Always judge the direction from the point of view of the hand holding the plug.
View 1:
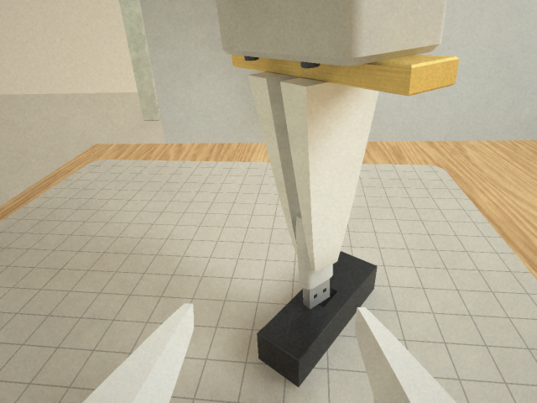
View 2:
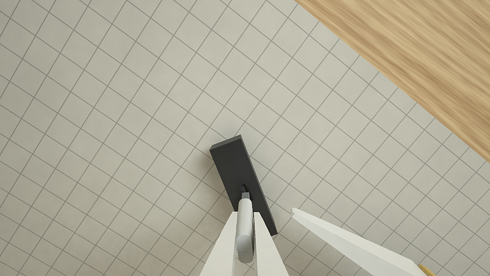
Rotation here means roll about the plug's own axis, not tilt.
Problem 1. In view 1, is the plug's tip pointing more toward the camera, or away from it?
away
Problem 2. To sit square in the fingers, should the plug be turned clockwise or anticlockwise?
clockwise
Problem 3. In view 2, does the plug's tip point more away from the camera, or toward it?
away
